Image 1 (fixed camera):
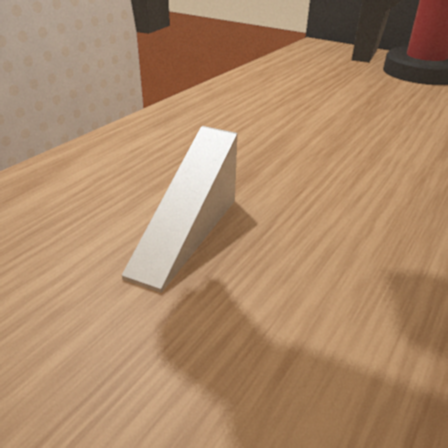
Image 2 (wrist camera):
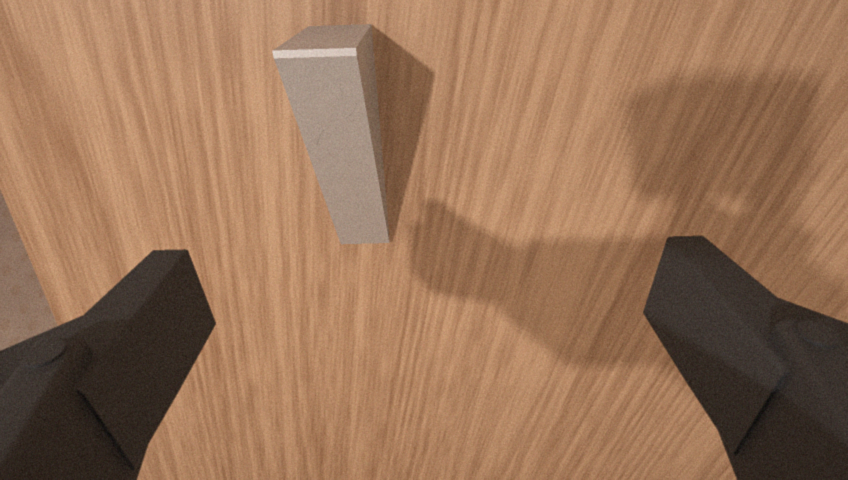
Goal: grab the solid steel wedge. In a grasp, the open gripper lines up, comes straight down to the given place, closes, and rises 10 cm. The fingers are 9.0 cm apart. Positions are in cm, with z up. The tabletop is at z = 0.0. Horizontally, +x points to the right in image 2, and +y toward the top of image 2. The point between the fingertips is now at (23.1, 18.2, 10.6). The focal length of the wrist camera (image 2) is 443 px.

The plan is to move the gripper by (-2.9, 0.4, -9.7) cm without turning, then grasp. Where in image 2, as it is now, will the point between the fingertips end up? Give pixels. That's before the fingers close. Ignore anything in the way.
(347, 114)

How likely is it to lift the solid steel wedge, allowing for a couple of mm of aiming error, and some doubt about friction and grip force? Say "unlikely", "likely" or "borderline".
likely
